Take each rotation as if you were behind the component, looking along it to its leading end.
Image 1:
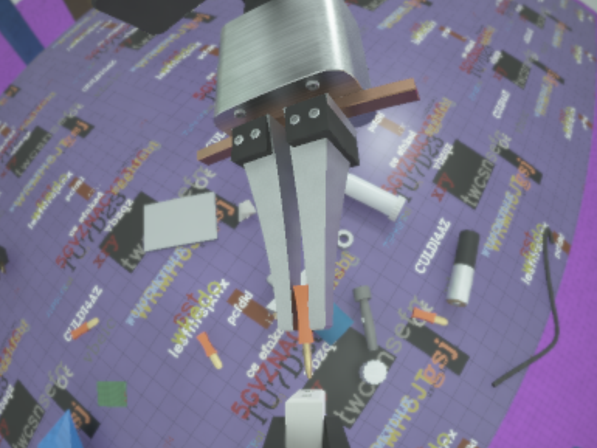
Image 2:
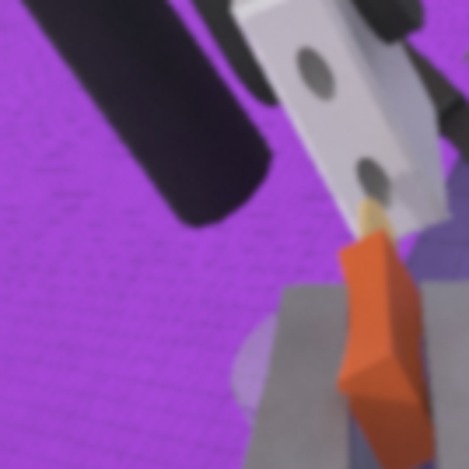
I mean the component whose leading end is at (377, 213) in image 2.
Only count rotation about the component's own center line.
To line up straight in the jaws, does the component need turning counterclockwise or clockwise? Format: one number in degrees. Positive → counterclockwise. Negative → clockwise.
-26
